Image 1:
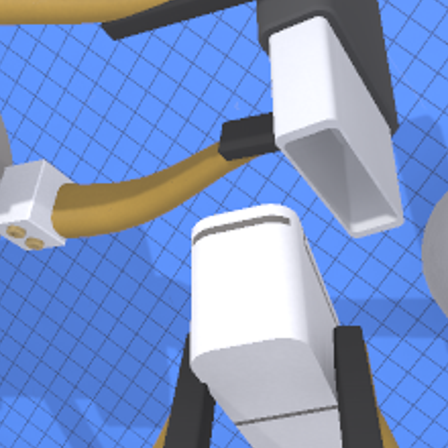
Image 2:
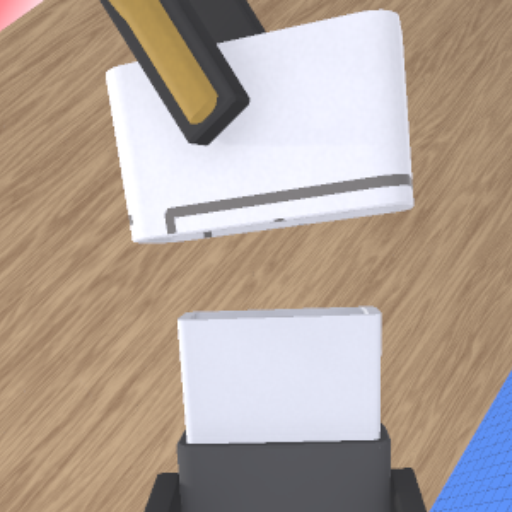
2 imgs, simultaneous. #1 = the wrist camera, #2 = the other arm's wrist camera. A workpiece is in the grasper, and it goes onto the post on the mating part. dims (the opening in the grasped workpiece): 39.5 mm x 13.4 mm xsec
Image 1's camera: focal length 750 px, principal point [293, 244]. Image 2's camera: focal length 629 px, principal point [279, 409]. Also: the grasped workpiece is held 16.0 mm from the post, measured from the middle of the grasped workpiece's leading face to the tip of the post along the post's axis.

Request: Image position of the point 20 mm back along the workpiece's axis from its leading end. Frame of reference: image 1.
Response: [279, 382]
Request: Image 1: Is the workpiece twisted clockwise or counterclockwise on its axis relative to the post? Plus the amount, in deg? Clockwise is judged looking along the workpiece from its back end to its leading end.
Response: Clockwise, 12 deg
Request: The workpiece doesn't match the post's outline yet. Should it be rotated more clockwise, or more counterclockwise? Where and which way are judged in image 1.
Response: It should be rotated more counterclockwise.
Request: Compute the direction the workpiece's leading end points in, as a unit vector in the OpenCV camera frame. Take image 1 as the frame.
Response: [-0.07, -0.80, 0.60]
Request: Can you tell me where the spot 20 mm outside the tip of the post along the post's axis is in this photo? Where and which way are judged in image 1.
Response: [355, 280]
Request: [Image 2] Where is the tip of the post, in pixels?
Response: [279, 313]
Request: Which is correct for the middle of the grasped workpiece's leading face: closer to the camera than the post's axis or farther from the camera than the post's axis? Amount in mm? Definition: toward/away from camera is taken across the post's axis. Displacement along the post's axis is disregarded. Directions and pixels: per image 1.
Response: Farther, 5.8 mm
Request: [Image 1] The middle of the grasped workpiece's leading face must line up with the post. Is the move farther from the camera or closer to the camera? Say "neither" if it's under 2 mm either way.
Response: Closer
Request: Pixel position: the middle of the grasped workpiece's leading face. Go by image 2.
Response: [272, 225]
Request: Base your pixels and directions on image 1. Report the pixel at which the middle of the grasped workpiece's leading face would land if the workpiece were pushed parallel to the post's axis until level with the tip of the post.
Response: [269, 209]
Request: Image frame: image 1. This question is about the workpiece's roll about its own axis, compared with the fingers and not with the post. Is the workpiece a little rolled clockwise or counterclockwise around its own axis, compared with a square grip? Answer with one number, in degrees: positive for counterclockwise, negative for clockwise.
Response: 12
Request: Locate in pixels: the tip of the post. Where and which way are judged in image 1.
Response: [345, 185]
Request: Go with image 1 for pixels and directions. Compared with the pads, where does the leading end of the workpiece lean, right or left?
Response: Left
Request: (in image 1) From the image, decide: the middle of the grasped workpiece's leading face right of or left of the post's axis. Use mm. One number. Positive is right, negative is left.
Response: -14.7
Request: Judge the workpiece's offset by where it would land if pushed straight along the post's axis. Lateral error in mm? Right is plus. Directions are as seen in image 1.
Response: -14.7 mm
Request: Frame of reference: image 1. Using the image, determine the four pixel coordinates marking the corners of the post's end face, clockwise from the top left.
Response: [271, 138], [334, 116], [406, 224], [353, 239]
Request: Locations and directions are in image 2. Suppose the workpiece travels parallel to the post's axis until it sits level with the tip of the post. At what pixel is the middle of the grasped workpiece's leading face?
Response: [276, 326]
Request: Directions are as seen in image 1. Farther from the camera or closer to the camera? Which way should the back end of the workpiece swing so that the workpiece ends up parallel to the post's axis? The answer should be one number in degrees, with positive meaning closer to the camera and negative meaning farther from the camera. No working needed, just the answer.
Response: -6
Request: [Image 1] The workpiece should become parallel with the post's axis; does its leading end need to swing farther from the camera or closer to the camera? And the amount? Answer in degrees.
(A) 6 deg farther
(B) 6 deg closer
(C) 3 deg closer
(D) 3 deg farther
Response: B
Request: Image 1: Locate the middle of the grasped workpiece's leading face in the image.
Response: [272, 282]
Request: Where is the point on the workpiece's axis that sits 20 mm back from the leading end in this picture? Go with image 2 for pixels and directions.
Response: [256, 90]
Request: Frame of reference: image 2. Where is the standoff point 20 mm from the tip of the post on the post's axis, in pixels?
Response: [275, 202]
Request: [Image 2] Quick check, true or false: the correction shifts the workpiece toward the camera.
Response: False
